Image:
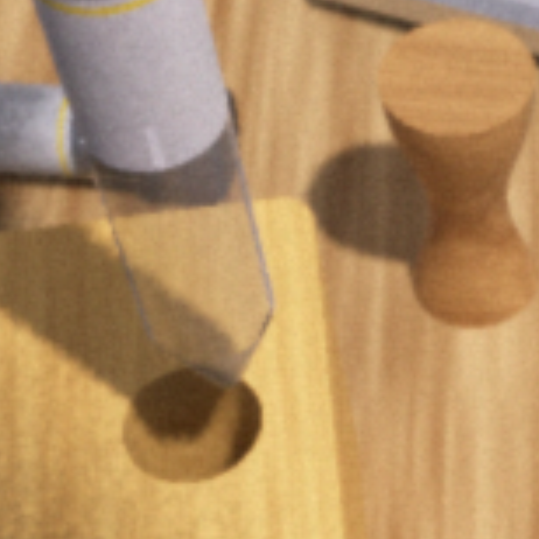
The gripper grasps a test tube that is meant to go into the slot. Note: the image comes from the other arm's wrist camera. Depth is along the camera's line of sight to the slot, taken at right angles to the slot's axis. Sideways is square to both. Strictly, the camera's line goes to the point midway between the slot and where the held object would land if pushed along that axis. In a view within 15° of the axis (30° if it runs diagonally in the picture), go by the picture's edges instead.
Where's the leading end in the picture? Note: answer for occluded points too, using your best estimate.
(228, 374)

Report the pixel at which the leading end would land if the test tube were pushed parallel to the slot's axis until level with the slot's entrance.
(238, 409)

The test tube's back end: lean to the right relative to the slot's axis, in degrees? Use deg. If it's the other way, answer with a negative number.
0

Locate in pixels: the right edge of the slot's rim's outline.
(260, 402)

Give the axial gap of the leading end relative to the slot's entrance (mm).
7.9 mm

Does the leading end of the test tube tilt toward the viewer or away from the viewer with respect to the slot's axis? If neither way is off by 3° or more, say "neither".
neither

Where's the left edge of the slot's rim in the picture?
(123, 444)

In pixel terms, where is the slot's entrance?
(192, 423)

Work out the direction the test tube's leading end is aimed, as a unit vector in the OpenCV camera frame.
[0.00, 0.57, 0.82]

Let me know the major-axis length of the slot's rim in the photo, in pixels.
143 px

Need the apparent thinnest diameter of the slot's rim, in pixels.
114 px
